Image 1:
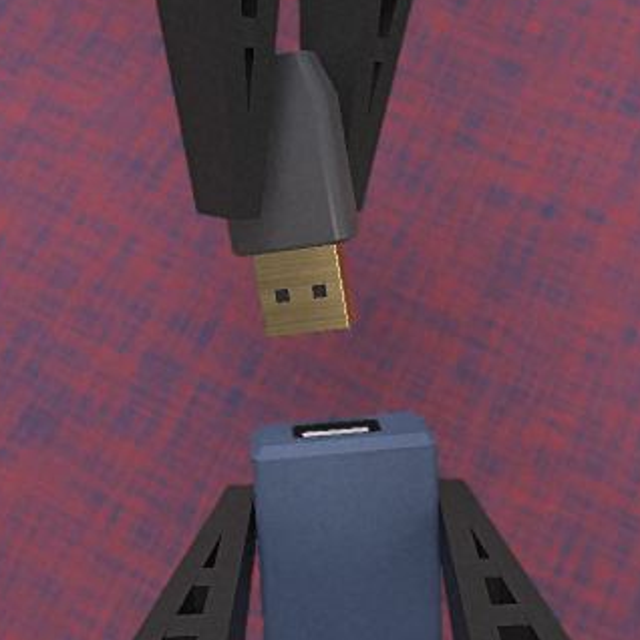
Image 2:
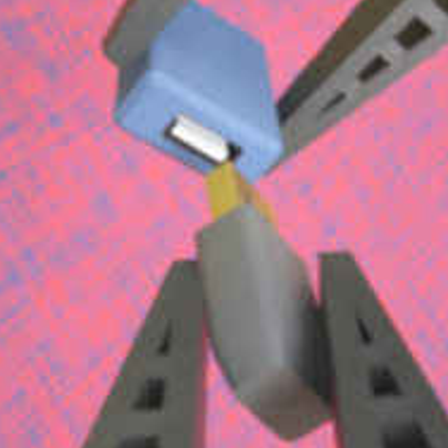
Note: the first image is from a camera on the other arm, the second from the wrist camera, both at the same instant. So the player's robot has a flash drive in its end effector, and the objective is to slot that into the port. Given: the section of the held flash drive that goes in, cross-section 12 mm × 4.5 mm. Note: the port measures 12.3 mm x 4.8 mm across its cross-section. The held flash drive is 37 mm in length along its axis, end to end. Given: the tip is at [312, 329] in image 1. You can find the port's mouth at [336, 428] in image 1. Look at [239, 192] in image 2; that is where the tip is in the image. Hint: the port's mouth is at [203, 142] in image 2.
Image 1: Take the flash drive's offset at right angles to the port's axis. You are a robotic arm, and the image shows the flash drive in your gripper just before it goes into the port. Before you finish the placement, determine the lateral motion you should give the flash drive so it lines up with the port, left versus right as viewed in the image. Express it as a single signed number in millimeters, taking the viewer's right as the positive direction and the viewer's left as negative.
+3 mm
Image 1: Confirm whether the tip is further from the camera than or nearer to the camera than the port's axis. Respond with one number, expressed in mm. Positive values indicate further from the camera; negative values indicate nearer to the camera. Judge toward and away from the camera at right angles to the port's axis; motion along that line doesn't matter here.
-4
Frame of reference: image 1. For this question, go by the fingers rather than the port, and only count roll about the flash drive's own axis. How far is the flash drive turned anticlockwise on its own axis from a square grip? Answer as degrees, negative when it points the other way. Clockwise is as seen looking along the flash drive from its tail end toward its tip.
31
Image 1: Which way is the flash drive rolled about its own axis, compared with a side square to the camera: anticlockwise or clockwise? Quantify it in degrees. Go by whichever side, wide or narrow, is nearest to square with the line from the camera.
17 deg clockwise
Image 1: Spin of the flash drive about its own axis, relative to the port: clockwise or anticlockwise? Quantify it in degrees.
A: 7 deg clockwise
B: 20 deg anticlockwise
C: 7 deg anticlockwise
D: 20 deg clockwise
D
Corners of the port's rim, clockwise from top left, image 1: [293, 426], [375, 419], [380, 430], [295, 438]
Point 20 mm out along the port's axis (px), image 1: [329, 295]
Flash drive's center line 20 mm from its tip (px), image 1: [287, 187]
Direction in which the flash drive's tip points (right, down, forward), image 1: [0.16, 0.98, 0.15]
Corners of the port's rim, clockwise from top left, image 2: [179, 112], [243, 150], [225, 171], [162, 134]
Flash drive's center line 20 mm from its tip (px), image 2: [261, 294]
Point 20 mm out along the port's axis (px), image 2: [206, 219]
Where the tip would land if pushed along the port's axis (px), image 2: [233, 132]
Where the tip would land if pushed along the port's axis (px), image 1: [318, 440]
